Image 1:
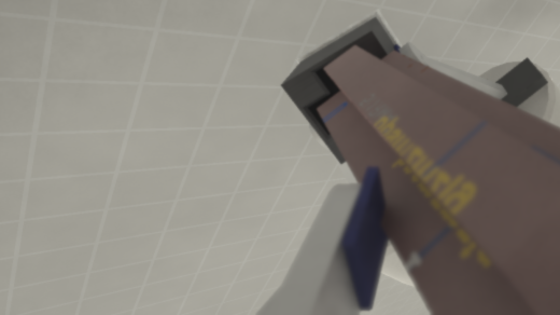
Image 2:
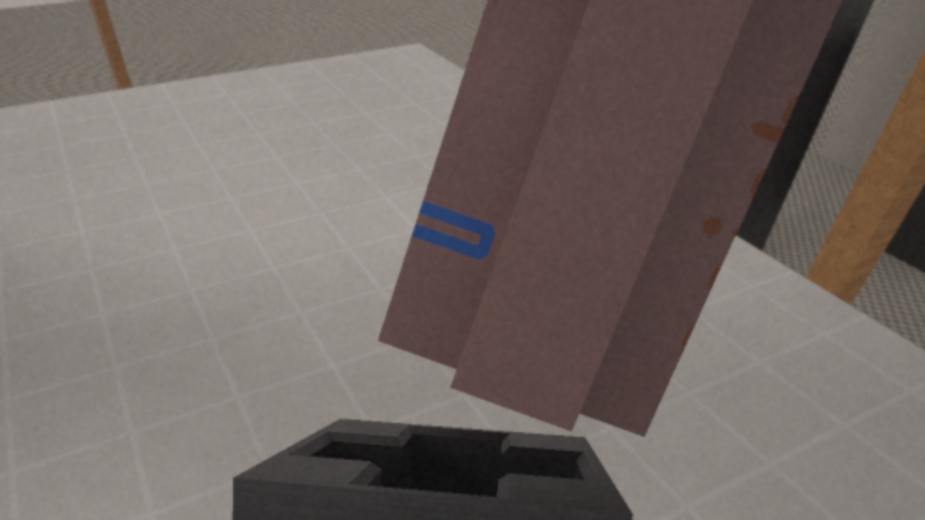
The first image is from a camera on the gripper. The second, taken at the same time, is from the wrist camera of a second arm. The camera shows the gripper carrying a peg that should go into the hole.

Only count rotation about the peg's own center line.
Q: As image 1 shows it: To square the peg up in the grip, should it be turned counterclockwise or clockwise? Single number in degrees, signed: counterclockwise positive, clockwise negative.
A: -32
